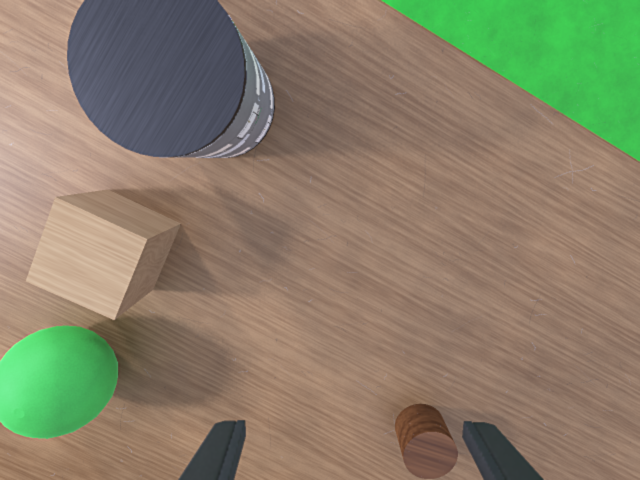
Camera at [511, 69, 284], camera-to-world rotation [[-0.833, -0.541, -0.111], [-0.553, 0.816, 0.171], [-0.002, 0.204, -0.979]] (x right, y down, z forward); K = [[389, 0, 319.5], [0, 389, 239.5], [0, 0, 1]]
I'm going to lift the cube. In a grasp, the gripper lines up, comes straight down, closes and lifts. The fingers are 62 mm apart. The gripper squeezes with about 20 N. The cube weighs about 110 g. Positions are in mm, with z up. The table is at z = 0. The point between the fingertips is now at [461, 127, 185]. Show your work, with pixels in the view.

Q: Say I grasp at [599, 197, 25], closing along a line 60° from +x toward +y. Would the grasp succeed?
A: Open fingertips: [71, 265] and [148, 225]
Their height above the table: 25 mm
Way in: a finger hits the cube at [123, 230].
Answer: No
